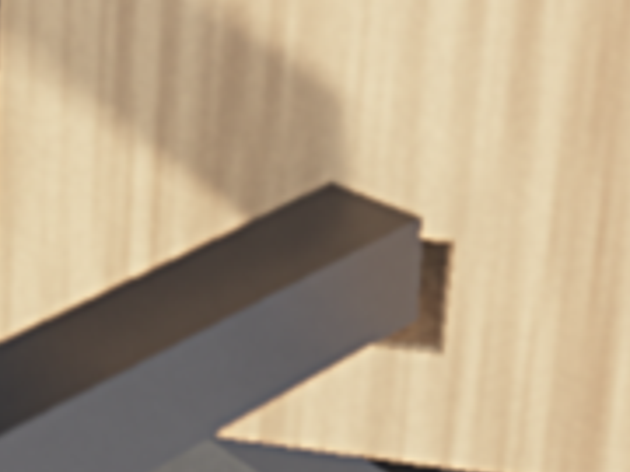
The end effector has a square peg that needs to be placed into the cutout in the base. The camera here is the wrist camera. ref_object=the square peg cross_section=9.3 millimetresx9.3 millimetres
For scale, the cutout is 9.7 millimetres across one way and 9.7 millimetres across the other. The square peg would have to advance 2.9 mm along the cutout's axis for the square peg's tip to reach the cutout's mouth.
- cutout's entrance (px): (385, 289)
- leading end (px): (376, 248)
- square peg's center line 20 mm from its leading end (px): (212, 334)
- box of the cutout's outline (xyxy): [322, 229, 449, 350]
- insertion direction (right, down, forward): [0.23, -0.27, 0.94]
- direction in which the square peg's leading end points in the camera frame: [0.73, -0.26, 0.63]
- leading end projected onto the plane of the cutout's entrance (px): (378, 235)
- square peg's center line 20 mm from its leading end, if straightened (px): (357, 350)

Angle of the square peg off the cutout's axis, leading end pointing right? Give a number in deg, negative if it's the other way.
+32.9

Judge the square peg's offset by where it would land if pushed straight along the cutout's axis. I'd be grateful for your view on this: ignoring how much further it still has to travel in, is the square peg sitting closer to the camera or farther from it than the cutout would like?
closer

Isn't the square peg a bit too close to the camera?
Yes

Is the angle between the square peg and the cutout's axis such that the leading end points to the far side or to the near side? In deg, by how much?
near side, 9.3°

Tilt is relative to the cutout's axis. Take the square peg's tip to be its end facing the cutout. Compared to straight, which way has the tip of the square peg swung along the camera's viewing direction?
Toward the camera
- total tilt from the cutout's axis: 34.0°
